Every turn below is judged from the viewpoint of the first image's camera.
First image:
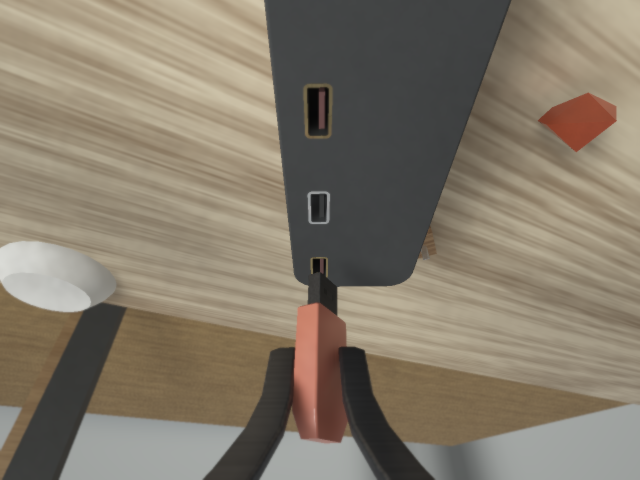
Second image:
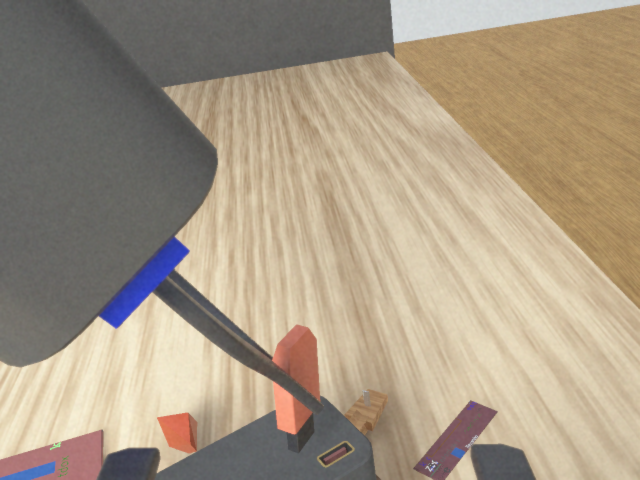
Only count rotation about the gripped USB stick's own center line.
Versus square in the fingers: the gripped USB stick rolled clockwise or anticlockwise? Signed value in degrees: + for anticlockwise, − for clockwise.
29
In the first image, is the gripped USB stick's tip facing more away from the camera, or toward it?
Away
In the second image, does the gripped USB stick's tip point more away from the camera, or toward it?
Away
